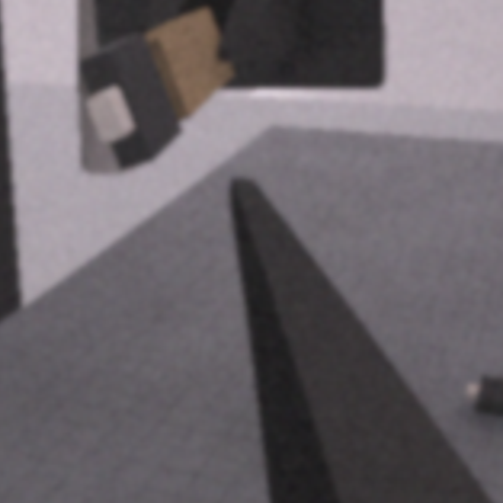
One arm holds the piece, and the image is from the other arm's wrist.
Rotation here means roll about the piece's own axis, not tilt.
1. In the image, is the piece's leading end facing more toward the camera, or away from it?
Toward
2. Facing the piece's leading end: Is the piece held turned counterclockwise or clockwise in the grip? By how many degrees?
Counterclockwise, 19.0°
